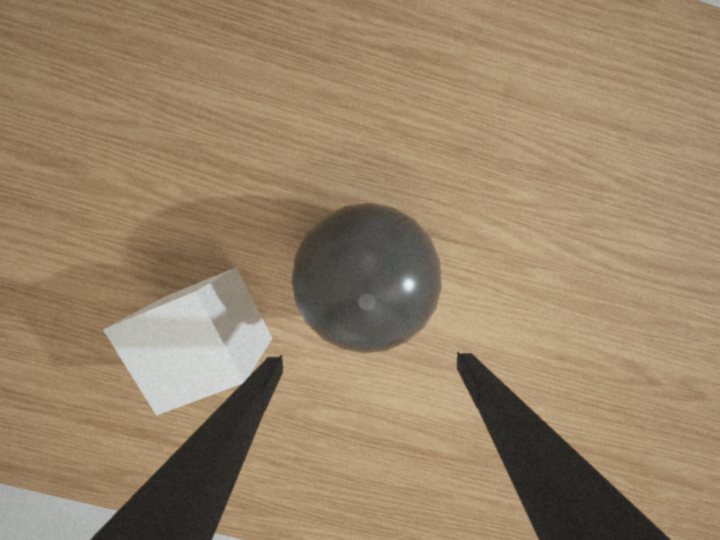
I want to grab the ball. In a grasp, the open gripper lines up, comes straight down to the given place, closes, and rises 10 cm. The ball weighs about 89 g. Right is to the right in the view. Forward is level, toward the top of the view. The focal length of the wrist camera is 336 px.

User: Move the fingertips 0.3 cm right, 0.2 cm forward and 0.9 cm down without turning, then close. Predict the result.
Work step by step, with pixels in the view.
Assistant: Open fingertips: (294, 346) and (456, 343)
Their height above the table: 5.6 cm
Way in: clear.
The fingers overlap it by 0.4 cm from their tips.
They meet a corner or a slope.
That's too steep for friction to hold.
Answer: It slips out as the fingers close.

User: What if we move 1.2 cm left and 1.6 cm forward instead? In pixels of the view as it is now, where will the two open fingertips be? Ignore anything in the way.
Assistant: (247, 322) and (425, 319)

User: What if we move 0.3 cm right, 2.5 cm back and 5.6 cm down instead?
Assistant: (315, 354) and (432, 352)

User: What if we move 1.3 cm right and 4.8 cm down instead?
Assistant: (330, 315) and (456, 313)

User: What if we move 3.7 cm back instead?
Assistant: (287, 446) and (450, 445)
